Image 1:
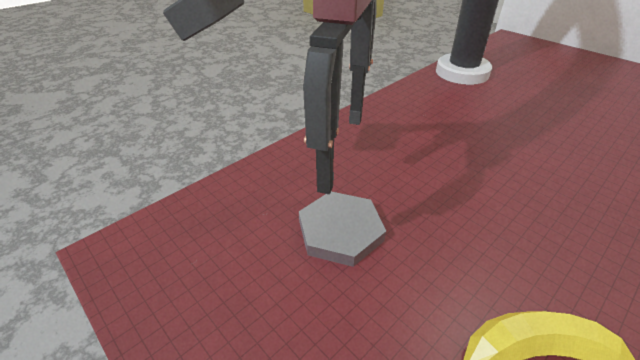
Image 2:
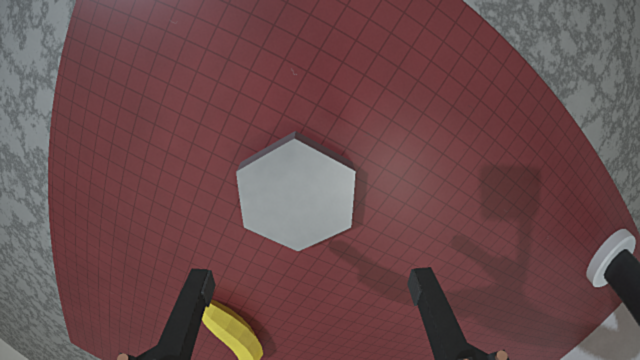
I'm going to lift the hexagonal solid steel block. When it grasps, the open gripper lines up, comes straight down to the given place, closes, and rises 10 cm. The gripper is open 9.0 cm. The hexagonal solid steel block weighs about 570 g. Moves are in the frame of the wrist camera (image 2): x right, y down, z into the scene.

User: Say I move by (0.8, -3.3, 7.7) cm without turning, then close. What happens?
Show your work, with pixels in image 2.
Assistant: Open fingertips: (260, 197) and (390, 196)
Their height above the table: 0.7 cm
Way in: a finger hits the hexagonal solid steel block at (259, 209).
Answer: A finger hits the hexagonal solid steel block on the way in.
